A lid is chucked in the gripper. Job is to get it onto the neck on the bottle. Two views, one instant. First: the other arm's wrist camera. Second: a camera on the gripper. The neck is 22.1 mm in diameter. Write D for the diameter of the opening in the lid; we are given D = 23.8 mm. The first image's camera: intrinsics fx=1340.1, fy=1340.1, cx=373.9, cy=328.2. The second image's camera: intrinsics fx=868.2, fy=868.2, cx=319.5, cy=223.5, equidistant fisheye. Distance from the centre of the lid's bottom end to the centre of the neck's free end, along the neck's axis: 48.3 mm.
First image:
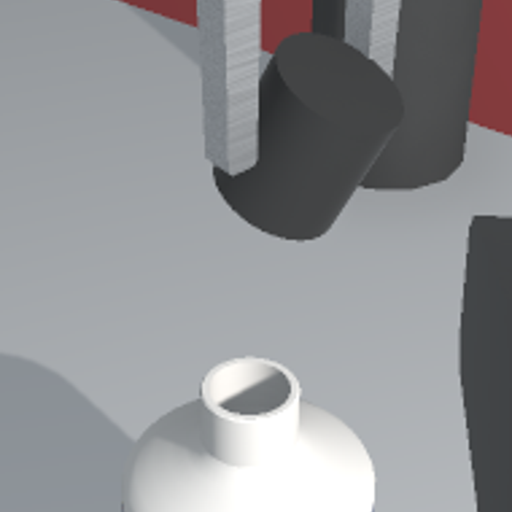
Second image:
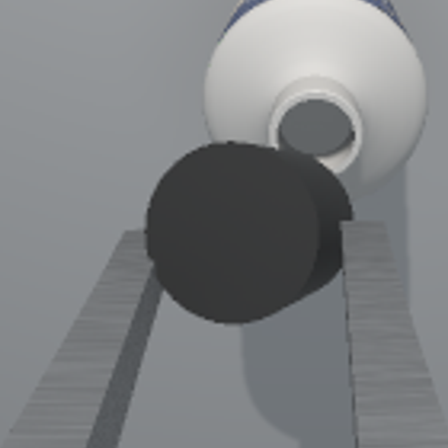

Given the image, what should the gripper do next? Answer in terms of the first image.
Tilt the lid's tail end 23.4 deg left and 8.9 deg farther from the camera, pivoting on its leading end. Shift the lid 4.5 mm left and 4.8 mm closer to the camera. Then slide it straight on.
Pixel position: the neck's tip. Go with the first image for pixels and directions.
(250, 387)
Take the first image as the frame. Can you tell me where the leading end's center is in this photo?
(274, 191)
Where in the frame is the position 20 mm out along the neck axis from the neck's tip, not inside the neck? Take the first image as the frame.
(250, 316)
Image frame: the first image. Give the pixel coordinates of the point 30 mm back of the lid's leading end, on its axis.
(340, 82)
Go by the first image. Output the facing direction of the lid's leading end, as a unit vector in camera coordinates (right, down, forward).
[-0.46, 0.62, 0.64]
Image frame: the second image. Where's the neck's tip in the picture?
(315, 136)
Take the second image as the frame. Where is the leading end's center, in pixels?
(280, 225)
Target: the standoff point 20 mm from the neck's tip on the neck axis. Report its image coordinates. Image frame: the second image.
(316, 166)
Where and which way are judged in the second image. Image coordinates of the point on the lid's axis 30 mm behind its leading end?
(229, 233)
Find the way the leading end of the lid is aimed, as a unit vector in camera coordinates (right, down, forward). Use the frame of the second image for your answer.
[0.21, -0.04, 0.98]
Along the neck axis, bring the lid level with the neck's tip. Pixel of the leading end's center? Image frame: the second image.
(287, 140)
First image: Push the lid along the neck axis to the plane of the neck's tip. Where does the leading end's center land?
(270, 374)
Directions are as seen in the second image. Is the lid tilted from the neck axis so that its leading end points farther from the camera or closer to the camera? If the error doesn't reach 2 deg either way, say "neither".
farther
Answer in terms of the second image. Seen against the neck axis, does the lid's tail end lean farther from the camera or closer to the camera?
closer
